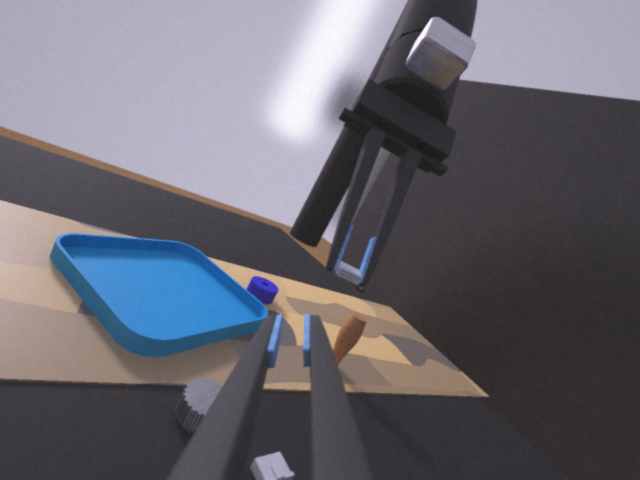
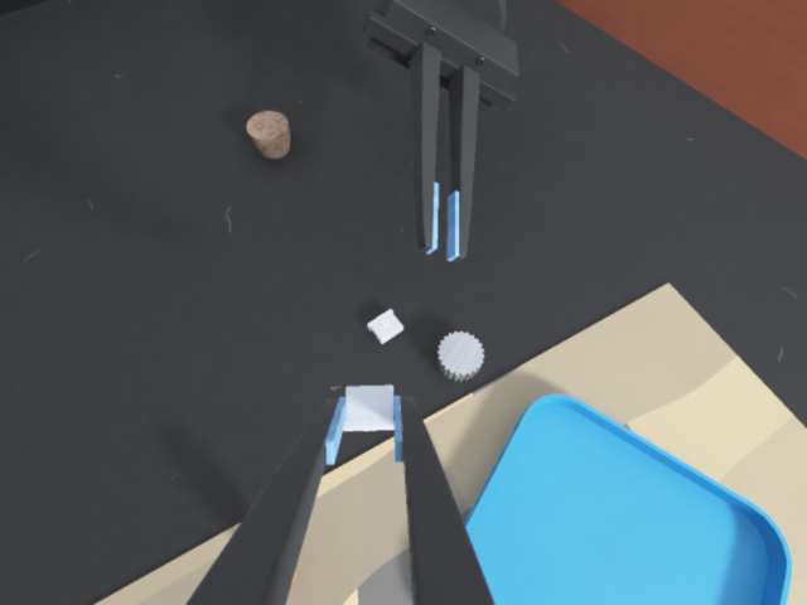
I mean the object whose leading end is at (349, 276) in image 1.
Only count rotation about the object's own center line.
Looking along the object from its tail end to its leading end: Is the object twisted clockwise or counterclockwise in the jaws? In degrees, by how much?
0°
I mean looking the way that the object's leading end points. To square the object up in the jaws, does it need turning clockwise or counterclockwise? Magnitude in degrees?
0°
